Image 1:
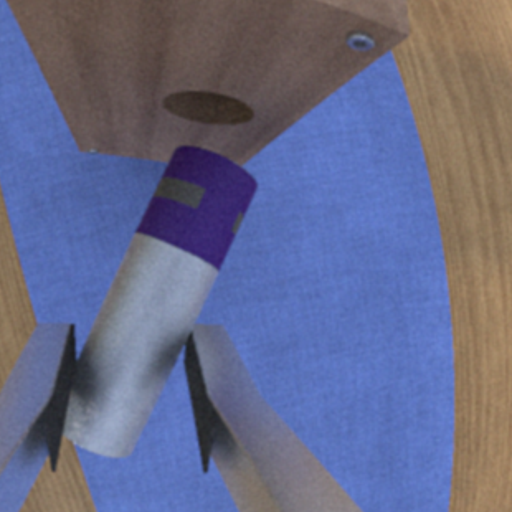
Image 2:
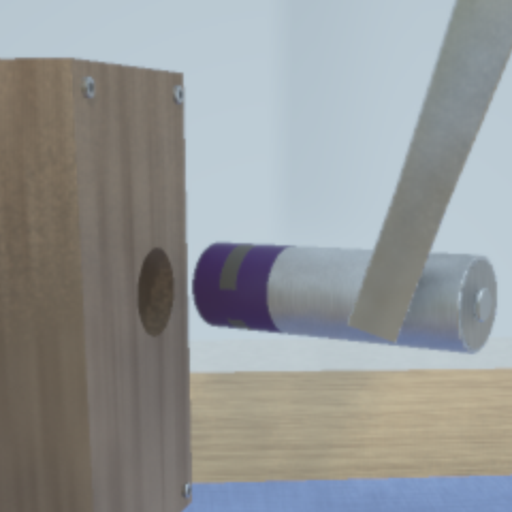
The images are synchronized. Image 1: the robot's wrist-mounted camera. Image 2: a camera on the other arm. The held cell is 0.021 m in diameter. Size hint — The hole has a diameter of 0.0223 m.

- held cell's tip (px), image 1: [216, 167]
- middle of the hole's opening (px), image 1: [208, 109]
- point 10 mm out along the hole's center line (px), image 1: [203, 147]
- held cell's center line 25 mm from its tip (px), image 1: [172, 262]
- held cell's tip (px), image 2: [217, 284]
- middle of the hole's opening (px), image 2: [156, 292]
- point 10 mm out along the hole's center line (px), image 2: [193, 294]
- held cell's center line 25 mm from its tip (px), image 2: [301, 291]
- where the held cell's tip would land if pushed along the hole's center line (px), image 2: [161, 281]
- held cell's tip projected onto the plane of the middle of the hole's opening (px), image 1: [223, 108]
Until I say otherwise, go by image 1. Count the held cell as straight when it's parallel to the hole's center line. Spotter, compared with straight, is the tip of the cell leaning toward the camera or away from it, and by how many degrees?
Away from the camera, 4°
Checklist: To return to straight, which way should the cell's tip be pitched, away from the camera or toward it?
The tip should be pitched 4° toward the camera.
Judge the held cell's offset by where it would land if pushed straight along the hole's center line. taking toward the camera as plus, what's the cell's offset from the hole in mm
+2 mm
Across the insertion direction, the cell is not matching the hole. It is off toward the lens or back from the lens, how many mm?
Toward the lens, 2 mm.
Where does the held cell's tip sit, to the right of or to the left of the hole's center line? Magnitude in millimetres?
right, 4 mm
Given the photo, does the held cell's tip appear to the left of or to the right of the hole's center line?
right
